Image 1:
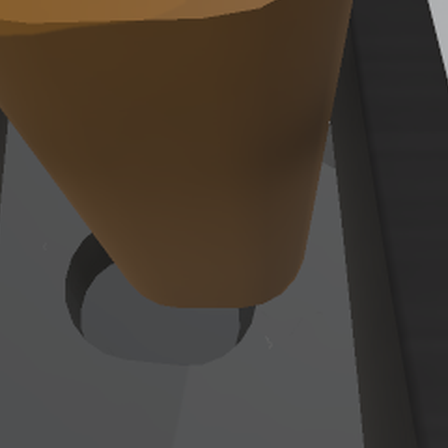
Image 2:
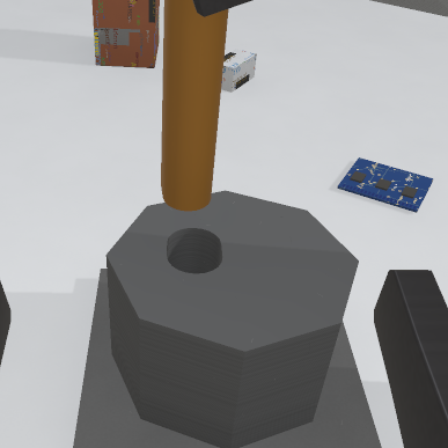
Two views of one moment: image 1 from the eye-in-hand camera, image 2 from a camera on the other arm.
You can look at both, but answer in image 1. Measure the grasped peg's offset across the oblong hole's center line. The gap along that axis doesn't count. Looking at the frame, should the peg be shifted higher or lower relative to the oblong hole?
Lower

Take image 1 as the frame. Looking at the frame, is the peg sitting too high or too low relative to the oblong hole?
Too high

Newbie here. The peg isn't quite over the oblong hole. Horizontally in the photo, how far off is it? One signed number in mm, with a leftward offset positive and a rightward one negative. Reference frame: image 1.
-5 mm

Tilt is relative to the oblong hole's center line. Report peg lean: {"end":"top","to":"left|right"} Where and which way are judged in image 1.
{"end":"top","to":"left"}

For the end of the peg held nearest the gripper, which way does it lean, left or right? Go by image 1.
left

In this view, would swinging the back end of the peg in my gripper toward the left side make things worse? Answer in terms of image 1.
Yes

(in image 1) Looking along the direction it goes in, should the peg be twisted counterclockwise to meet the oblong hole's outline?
No.

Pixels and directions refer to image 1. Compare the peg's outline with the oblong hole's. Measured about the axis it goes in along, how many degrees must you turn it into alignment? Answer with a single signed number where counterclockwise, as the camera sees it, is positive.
-6 degrees
